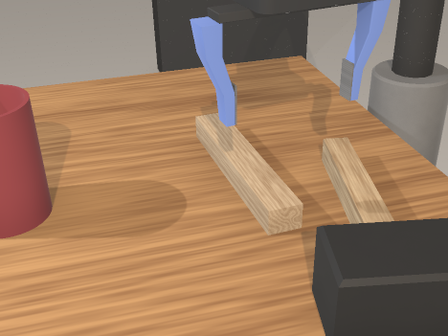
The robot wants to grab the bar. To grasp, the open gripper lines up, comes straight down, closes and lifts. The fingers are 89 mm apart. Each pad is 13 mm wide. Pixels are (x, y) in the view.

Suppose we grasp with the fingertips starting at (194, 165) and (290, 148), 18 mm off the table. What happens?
It's held firmly, and lifts cleanly.
